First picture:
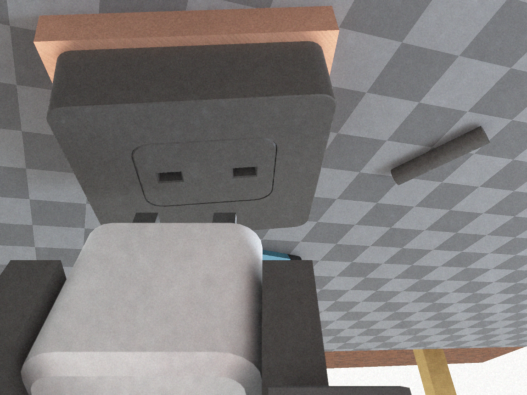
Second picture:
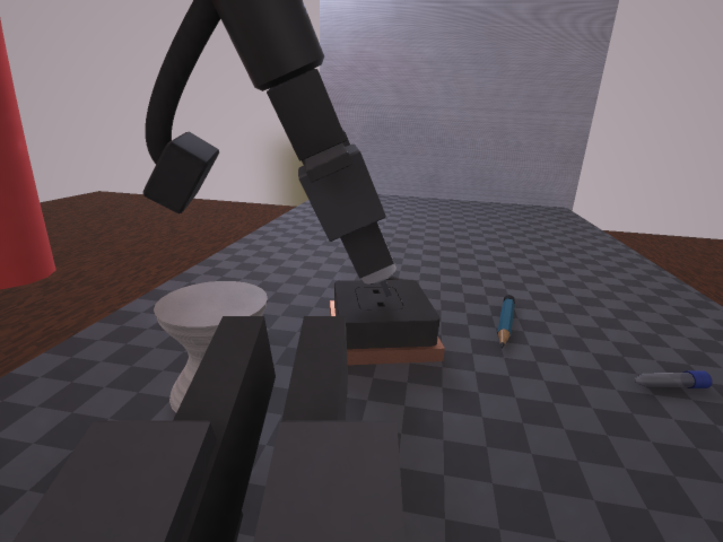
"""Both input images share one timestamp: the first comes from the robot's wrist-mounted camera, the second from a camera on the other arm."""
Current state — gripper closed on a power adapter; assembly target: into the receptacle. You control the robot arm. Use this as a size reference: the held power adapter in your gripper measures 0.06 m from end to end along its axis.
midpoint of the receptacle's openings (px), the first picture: [207, 175]
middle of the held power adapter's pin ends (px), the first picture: [187, 217]
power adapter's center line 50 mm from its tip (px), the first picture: [152, 363]
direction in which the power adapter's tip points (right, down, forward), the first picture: [0.00, -0.54, 0.84]
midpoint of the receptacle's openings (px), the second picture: [378, 297]
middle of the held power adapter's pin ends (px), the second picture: [385, 286]
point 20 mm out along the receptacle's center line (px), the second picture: [379, 272]
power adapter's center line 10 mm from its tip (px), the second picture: [380, 275]
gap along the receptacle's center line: 12.1 mm
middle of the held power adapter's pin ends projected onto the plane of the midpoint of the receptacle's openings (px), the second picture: [384, 301]
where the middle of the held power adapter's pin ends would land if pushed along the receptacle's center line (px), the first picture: [186, 182]
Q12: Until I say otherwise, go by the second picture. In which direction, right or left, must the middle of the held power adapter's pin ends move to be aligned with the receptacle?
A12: left
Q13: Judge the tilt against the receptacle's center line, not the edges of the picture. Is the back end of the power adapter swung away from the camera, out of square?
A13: No
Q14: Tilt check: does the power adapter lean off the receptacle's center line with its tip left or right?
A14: right
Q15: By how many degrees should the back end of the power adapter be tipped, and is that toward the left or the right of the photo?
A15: 23°, toward the right.
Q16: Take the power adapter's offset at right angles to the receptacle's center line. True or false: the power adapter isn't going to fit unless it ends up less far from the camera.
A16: False
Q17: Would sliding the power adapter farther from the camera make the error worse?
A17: No
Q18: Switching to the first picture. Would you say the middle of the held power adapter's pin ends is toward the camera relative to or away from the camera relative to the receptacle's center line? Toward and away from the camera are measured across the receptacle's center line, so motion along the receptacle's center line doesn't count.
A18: away
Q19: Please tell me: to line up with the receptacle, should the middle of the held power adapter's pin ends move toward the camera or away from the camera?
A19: toward
